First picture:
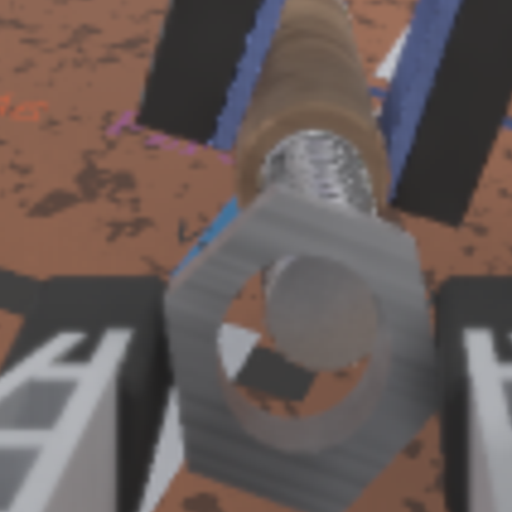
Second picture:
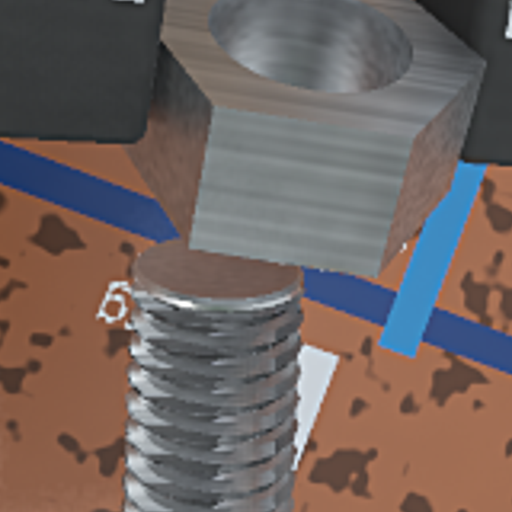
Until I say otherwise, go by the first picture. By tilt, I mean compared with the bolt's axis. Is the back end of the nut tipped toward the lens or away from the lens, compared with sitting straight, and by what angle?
Toward the lens, 20°
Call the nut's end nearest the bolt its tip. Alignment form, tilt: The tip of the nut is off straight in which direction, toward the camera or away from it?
The tip is off straight by 20° away from the camera.
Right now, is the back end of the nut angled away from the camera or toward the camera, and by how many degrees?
Toward the camera, 20 degrees
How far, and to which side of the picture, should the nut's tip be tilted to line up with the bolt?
2° to the right
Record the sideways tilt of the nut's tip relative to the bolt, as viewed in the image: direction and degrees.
Left, 2°
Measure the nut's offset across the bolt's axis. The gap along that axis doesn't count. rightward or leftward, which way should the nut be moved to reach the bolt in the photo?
rightward
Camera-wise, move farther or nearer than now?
Farther
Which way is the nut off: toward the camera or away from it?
Toward the camera, 2.9 mm.
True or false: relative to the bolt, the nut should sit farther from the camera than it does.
True
